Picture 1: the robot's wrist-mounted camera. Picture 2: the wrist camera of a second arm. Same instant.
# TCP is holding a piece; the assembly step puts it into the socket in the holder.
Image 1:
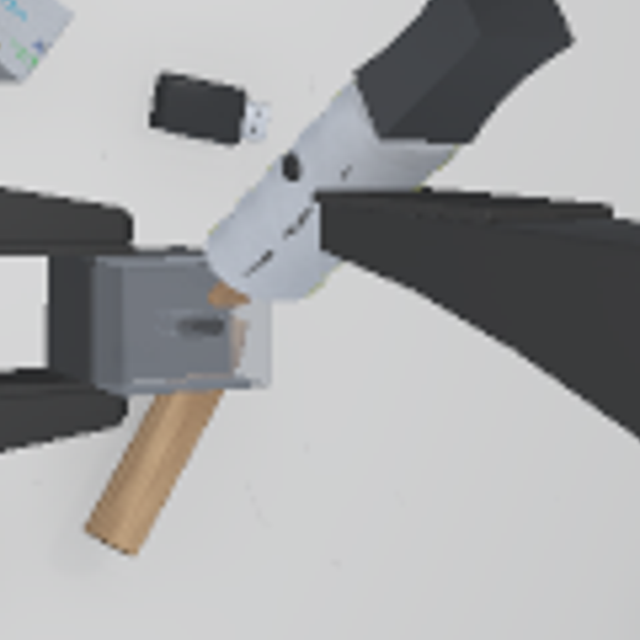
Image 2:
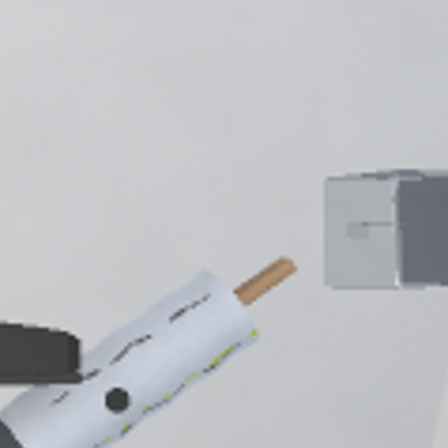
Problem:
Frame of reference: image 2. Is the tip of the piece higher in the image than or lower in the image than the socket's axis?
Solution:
Lower
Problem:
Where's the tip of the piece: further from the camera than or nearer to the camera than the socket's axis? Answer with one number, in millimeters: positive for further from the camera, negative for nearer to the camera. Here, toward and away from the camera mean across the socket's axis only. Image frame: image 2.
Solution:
-1.1
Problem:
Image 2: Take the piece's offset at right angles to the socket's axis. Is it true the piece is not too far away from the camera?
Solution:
Yes
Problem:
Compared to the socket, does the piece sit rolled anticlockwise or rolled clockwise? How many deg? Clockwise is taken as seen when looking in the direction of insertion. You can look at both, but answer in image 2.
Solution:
Unclear from this view: somewhere between 6 degrees clockwise and 23 degrees anticlockwise. A closer look or another angle would help.
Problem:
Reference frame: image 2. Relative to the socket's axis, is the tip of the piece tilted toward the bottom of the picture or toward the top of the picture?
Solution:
Up
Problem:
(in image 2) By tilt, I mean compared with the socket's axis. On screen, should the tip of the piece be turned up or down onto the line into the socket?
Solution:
down
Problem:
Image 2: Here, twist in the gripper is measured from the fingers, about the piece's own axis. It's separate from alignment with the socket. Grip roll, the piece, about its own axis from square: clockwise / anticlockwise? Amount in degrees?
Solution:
Can't tell exactly from this view: probably between 9 degrees clockwise and 20 degrees anticlockwise. I'd look again from closer, or from another side.
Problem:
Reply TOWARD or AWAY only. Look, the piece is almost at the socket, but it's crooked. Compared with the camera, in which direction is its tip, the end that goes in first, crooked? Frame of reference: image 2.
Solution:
TOWARD
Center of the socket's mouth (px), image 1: (201, 327)
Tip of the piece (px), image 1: (227, 298)
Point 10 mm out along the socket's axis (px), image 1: (245, 338)
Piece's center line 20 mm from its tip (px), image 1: (350, 172)
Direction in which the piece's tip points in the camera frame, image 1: [-0.55, 0.55, 0.64]
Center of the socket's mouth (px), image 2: (357, 230)
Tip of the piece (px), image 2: (287, 264)
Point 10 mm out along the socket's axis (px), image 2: (268, 230)
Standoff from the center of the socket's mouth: 8.5 mm
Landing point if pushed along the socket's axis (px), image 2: (363, 263)
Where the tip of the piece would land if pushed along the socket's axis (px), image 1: (190, 290)
